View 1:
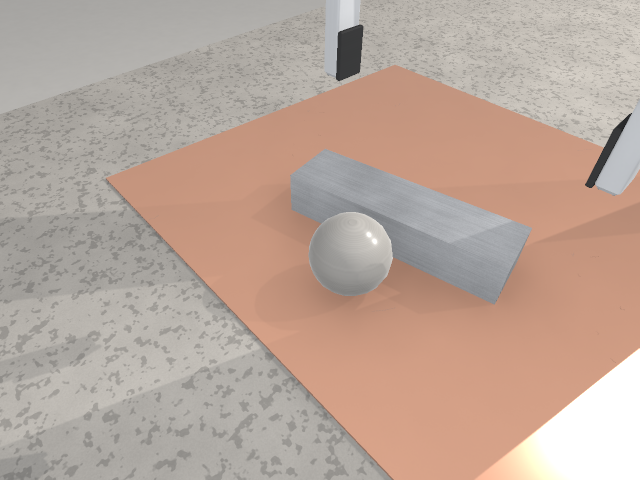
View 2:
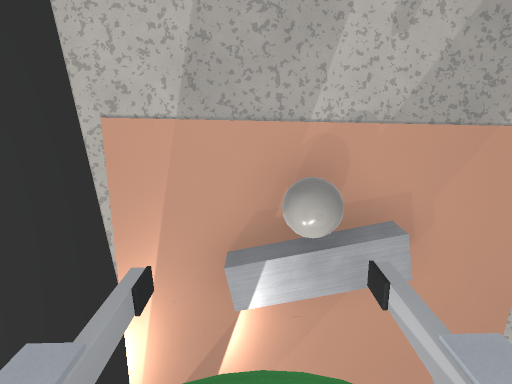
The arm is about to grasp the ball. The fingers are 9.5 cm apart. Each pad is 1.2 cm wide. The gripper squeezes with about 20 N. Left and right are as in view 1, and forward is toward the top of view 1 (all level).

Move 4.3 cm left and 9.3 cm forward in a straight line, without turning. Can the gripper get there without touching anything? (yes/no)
yes
